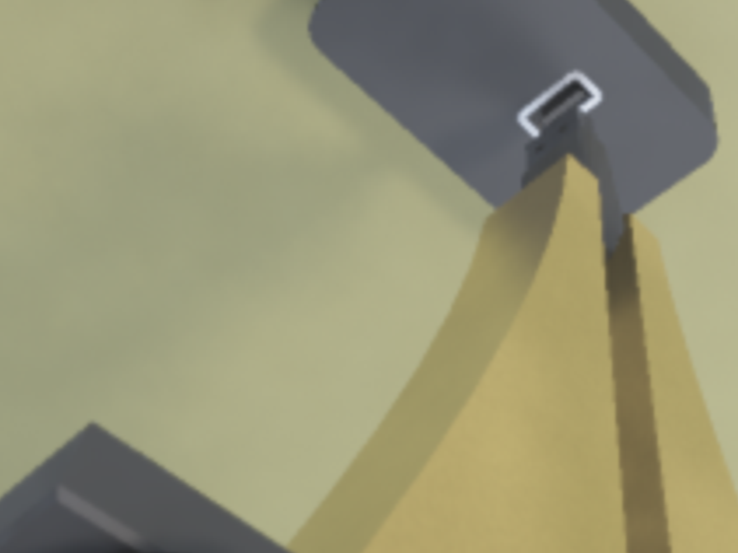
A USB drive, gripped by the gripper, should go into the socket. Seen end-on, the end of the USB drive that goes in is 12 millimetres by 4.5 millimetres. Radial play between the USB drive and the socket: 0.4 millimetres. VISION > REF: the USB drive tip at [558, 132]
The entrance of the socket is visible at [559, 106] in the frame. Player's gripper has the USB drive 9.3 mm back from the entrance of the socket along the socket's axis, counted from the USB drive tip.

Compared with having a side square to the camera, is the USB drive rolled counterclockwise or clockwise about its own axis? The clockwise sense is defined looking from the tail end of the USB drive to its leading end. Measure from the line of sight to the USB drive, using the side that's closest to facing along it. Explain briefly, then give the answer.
Across its leading end, its midline runs from [533, 154] to [584, 110]
Square to the camera, that would run from [524, 137] to [592, 127]
So it's rolled about 34° counterclockwise
Answer: Counterclockwise
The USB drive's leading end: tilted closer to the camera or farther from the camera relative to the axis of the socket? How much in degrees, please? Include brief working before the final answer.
If it were straight, the USB drive would be seen about 31° from end-on
It's seen about 26° from end-on
Its tail end leans 31 - 26 = 5° closer to the camera, so its leading end points farther from the camera
Answer: Farther, 5°
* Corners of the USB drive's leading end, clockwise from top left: [524, 145], [575, 101], [592, 118], [541, 162]
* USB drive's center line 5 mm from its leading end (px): [560, 145]
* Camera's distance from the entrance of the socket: 20.1 cm
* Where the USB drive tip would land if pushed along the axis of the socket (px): [560, 105]
